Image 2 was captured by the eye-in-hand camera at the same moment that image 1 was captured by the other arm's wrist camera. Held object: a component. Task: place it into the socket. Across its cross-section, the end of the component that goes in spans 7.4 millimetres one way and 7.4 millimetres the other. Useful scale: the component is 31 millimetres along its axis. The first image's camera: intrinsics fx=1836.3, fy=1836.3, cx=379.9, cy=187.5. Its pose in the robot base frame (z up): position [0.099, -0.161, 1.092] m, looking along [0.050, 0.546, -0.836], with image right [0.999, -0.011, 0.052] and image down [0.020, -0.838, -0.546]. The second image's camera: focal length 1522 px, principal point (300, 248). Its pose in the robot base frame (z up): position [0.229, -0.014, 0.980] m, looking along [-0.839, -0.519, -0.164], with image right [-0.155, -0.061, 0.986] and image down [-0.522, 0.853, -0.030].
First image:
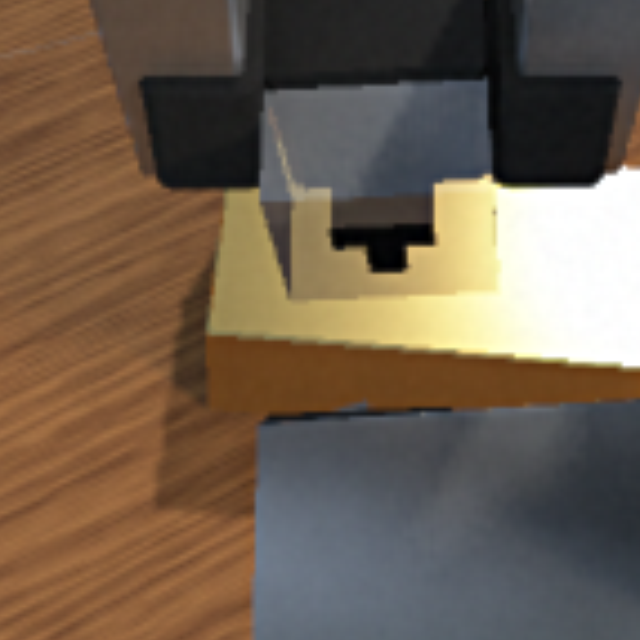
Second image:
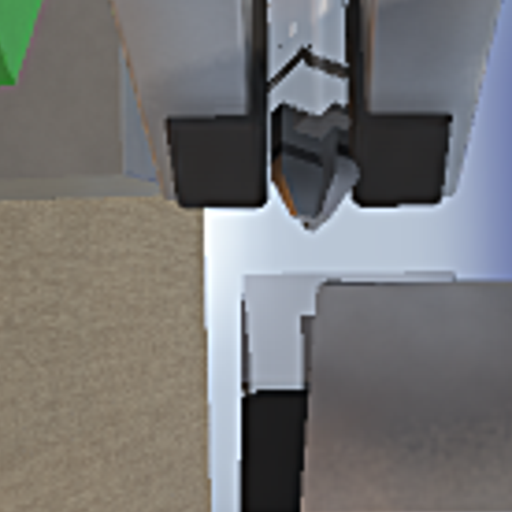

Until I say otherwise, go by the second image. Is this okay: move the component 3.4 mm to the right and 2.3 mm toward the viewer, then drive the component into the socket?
Not yet. Roll the component 31.7° clockwise, as seen from its tail end. Then make that move, and push it straight in.
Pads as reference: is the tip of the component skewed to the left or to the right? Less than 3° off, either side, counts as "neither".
neither
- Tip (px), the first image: (362, 411)
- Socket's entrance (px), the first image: (385, 249)
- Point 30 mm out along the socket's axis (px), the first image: (388, 601)
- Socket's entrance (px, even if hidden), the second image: (347, 324)
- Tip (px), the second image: (308, 220)
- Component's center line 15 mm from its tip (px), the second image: (306, 98)
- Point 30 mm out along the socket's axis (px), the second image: (339, 69)
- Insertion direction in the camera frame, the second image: [0.01, 0.85, -0.53]
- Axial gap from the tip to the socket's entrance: 13.0 mm
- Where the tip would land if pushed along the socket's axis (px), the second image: (310, 336)
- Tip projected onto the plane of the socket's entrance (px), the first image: (361, 268)
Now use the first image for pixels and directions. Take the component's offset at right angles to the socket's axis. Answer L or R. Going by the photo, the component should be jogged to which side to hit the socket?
R
